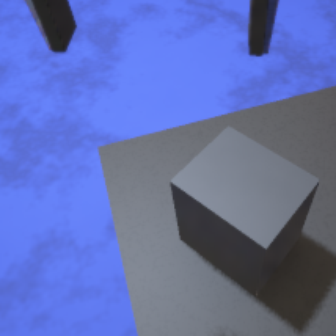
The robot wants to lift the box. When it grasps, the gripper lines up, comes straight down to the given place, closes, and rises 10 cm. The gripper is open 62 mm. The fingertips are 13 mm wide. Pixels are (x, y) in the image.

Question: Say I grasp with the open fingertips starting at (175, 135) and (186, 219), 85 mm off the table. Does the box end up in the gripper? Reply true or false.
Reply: false
